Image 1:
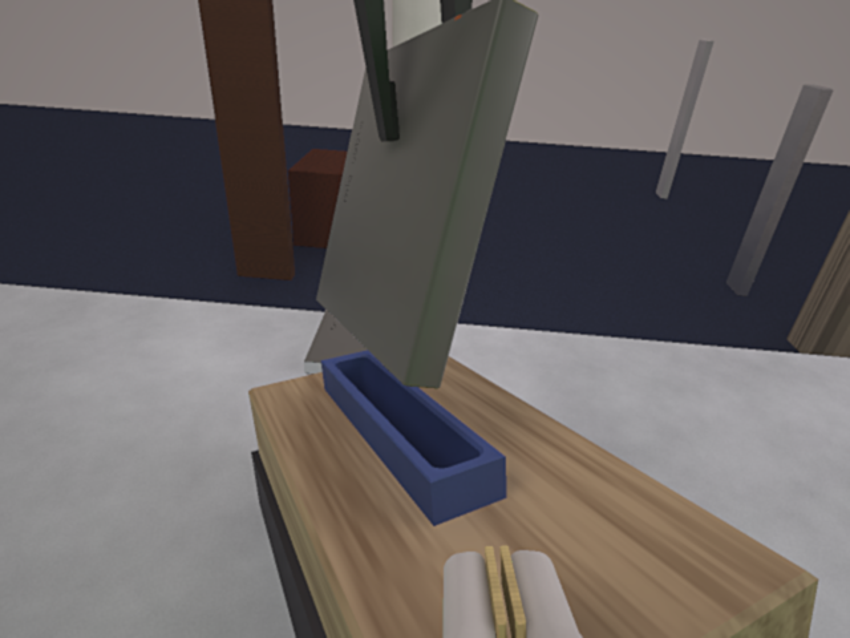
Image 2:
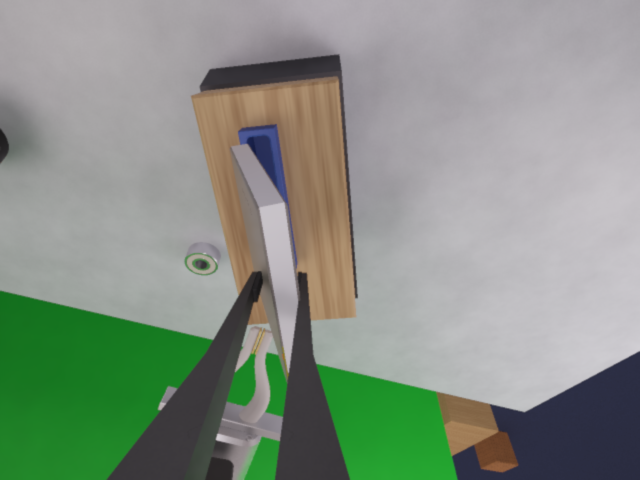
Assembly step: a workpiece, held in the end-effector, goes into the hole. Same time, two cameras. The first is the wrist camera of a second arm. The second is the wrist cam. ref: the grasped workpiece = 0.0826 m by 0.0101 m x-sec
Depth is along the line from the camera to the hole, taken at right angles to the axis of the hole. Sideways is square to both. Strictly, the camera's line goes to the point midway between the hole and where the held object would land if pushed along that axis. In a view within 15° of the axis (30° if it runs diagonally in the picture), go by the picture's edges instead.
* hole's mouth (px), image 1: [392, 397]
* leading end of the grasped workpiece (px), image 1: [365, 334]
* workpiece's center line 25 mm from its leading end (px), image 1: [384, 253]
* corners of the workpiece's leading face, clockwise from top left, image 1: [315, 299], [341, 303], [442, 389], [404, 386]
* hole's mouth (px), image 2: [269, 208]
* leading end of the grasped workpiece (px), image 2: [252, 219]
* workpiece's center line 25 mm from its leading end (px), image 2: [260, 238]
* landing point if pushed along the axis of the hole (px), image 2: [259, 205]
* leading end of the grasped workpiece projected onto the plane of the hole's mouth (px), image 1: [372, 399]
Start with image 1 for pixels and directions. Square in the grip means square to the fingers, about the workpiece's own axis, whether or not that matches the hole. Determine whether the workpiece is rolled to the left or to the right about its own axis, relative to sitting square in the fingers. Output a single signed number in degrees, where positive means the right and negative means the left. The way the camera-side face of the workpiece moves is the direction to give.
5
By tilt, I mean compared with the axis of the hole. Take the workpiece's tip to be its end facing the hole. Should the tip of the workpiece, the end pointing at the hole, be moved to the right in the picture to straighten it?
Yes
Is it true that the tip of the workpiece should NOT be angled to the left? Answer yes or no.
yes
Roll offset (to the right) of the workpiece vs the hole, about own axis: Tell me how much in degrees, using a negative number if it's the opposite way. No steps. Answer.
-1
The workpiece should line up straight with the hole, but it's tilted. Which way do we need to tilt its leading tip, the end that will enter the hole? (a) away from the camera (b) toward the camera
a
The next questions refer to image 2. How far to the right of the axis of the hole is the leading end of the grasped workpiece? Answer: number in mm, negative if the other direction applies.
-6.2
